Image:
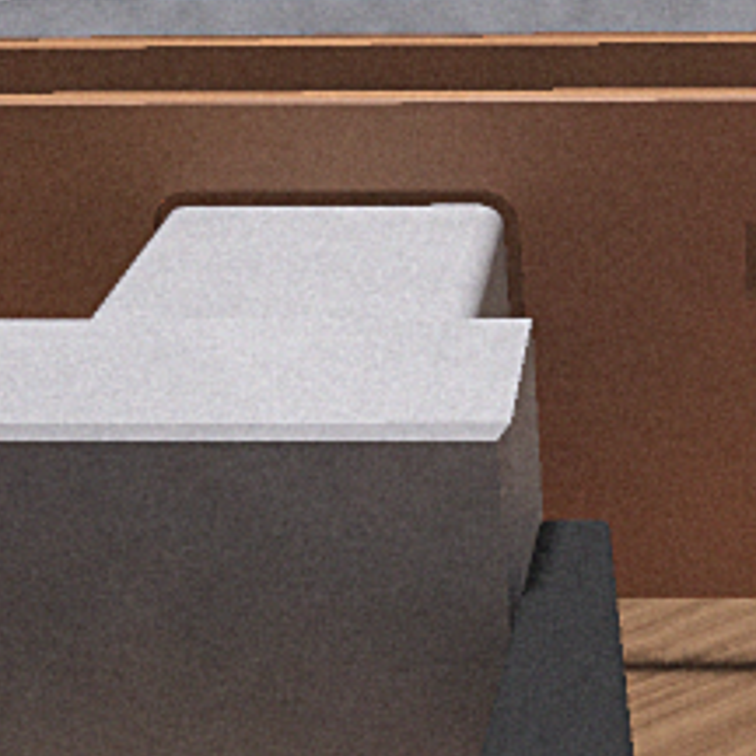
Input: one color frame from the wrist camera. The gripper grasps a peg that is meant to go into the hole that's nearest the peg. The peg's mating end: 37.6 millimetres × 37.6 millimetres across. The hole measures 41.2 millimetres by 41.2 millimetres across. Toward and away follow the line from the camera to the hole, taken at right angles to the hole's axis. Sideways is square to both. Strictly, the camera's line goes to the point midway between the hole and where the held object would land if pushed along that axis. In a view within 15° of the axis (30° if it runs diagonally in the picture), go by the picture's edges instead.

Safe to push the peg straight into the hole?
Yes. It's lined up and straight, so slide it straight in.
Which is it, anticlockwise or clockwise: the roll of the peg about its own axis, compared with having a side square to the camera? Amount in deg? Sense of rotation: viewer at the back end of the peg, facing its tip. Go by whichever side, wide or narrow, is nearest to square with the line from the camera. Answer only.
26° anticlockwise
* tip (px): (351, 359)
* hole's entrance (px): (352, 358)
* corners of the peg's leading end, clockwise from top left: (163, 207), (502, 205), (521, 497), (215, 497)
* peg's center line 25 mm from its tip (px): (307, 467)
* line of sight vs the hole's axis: 28°
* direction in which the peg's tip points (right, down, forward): [0.02, -0.52, 0.86]
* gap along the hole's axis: 1 mm
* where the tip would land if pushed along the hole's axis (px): (353, 354)
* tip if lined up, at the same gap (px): (350, 363)
